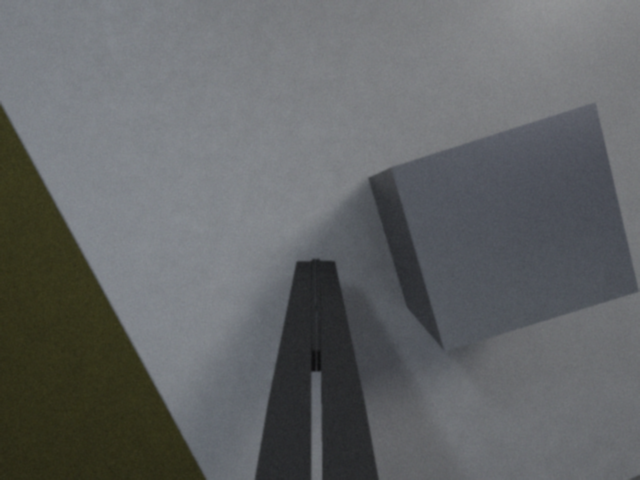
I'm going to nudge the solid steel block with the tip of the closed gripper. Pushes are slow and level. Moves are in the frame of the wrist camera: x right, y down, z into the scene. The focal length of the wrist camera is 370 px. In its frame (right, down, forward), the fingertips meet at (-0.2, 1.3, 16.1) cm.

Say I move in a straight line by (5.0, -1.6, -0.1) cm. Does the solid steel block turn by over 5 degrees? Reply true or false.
false
